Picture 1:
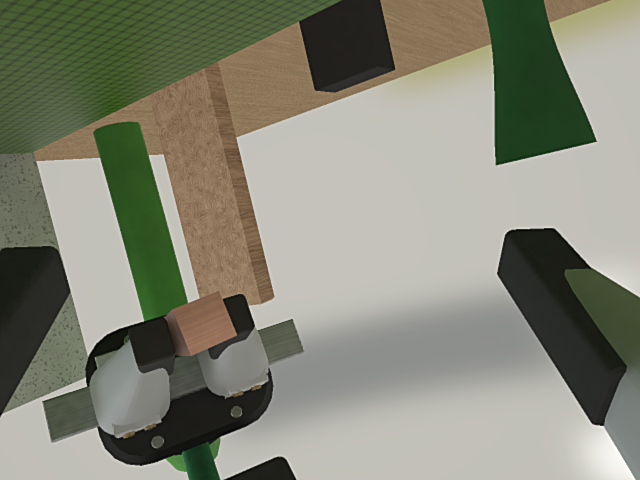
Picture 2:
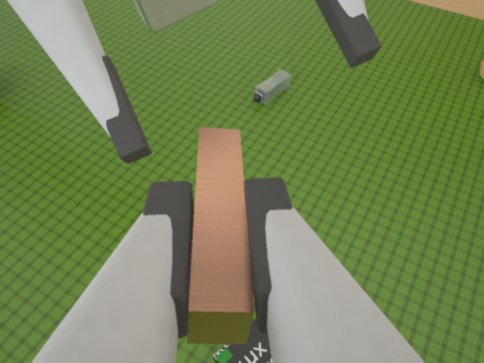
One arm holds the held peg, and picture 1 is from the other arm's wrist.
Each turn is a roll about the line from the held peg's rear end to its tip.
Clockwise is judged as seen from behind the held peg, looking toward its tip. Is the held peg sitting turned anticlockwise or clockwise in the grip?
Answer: Clockwise
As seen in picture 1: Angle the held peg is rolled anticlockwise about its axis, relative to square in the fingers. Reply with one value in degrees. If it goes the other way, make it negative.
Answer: +5.8
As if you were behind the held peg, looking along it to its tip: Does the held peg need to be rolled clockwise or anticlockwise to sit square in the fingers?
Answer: Anticlockwise
